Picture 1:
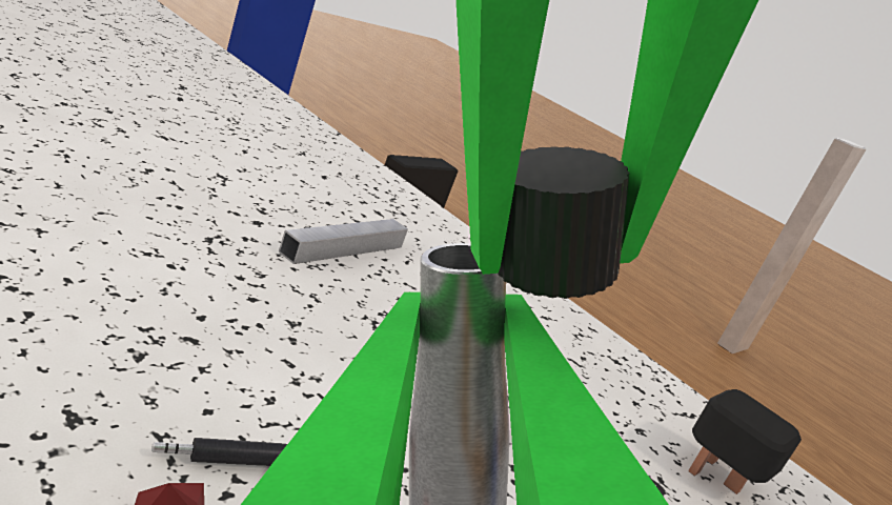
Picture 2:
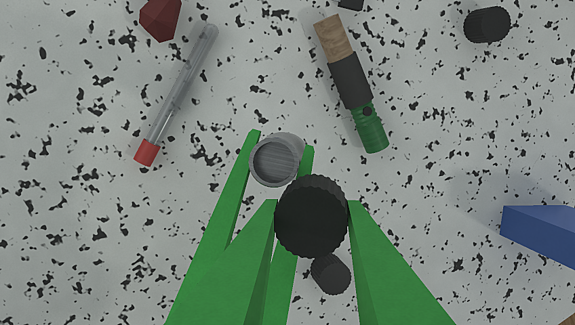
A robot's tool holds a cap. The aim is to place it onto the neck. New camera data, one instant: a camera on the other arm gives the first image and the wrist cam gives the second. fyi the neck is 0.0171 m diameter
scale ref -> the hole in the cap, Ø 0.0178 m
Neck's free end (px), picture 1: (463, 257)
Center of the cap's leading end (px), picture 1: (556, 267)
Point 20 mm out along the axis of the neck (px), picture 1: (466, 156)
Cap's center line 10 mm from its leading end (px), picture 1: (559, 217)
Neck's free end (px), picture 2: (273, 162)
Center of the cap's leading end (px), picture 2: (313, 206)
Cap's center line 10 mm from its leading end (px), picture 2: (311, 214)
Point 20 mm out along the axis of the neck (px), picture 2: (268, 165)
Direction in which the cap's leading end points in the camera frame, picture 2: [0.11, -0.16, 0.98]
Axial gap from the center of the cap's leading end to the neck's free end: 2.2 mm
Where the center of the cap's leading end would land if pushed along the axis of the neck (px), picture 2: (313, 205)
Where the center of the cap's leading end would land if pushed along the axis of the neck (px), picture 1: (555, 278)
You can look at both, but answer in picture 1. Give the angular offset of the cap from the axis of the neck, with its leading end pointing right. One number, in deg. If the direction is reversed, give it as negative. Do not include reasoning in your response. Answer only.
+1
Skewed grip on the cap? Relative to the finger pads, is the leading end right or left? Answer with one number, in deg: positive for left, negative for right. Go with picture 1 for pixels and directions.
-3
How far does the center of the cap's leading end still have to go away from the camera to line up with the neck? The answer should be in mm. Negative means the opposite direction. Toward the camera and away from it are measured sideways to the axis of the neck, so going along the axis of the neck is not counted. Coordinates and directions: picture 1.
+9.1
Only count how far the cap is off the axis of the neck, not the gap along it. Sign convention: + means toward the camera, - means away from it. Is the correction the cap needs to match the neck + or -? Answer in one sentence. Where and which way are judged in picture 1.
The correction is -.
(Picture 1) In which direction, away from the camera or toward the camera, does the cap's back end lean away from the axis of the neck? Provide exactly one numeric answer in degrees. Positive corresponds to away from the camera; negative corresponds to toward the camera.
-7
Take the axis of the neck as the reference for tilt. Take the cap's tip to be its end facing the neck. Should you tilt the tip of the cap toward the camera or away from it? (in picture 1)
toward
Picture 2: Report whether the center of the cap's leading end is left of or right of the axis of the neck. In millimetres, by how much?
13.5 mm right
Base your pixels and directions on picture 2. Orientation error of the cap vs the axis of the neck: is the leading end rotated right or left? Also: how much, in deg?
3° right
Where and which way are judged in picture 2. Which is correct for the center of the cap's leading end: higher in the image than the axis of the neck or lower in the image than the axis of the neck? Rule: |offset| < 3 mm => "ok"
Lower
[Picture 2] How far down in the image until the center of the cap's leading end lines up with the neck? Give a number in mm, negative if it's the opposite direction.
-14.5
